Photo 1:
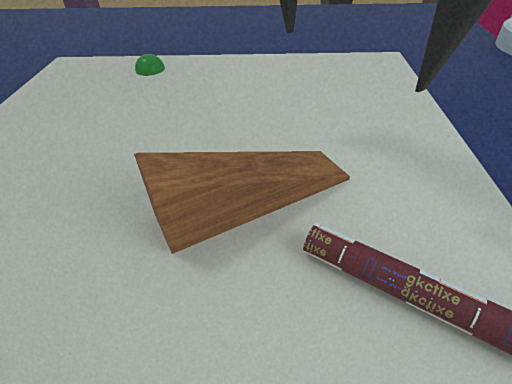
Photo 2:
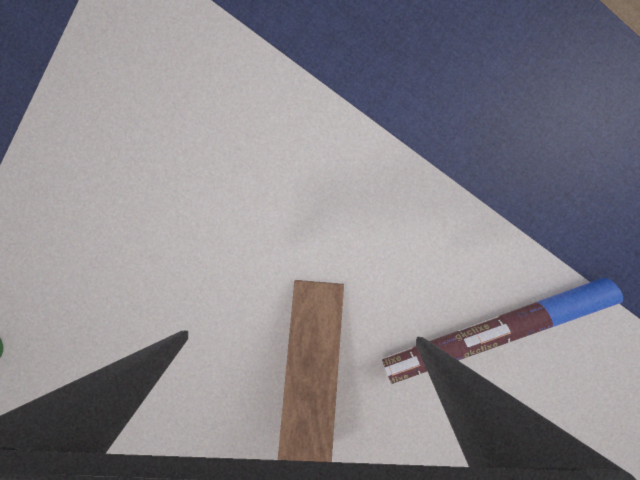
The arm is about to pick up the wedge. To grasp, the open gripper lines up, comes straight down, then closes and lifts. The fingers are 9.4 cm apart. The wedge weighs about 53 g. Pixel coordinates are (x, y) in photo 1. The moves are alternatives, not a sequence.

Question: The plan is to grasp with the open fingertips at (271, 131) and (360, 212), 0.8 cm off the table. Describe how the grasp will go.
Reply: It's held firmly, and lifts cleanly.

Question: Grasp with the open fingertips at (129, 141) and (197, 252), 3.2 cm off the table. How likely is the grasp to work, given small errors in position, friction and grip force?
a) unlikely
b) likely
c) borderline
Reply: c

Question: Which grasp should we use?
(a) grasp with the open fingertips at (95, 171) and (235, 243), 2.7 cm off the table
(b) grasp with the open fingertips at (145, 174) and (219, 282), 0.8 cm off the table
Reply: (b)
